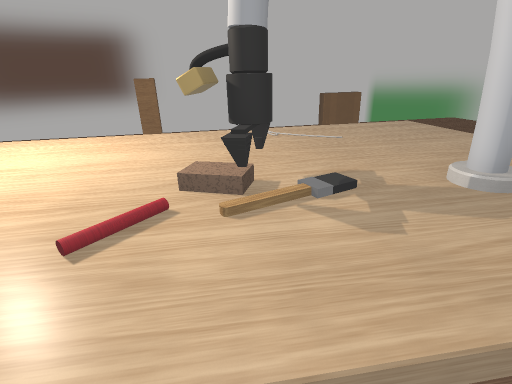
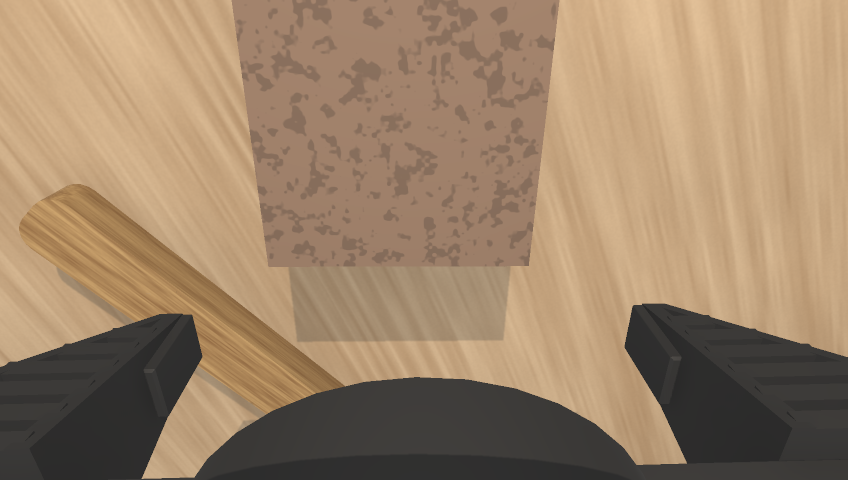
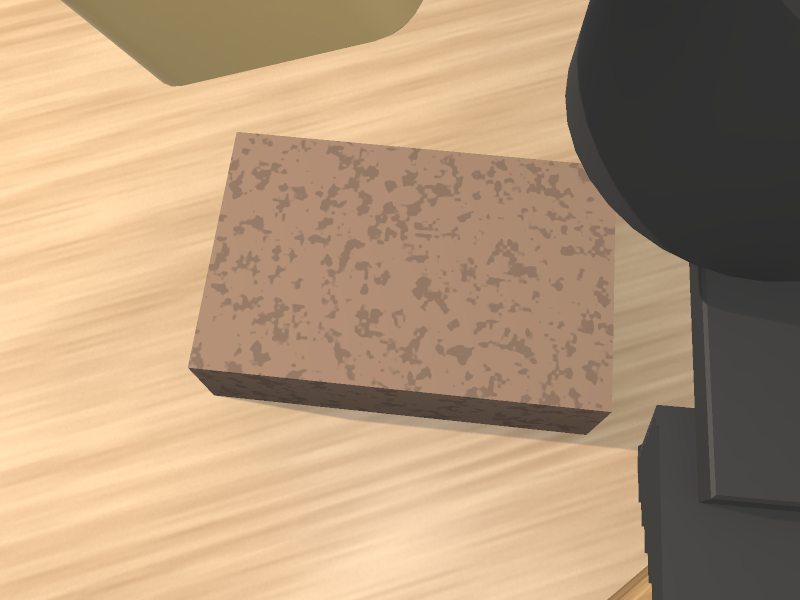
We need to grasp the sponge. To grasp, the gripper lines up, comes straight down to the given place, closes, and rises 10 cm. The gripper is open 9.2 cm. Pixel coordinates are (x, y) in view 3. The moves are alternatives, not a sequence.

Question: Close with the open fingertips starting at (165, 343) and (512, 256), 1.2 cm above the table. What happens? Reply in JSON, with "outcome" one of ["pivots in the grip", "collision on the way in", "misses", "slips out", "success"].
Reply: {"outcome": "collision on the way in"}

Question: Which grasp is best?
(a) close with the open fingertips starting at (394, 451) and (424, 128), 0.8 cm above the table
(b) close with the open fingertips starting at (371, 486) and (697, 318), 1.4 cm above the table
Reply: (a)

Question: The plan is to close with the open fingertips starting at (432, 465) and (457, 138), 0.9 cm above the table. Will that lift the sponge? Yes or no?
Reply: Yes

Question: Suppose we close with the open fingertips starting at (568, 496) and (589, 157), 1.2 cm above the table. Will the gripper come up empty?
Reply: No

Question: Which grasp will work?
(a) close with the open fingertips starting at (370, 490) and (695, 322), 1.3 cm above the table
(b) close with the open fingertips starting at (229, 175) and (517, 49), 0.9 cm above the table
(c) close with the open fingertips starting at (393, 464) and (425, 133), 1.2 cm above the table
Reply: (c)

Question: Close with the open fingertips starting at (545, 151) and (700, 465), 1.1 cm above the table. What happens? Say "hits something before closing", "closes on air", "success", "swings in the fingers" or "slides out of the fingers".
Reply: slides out of the fingers
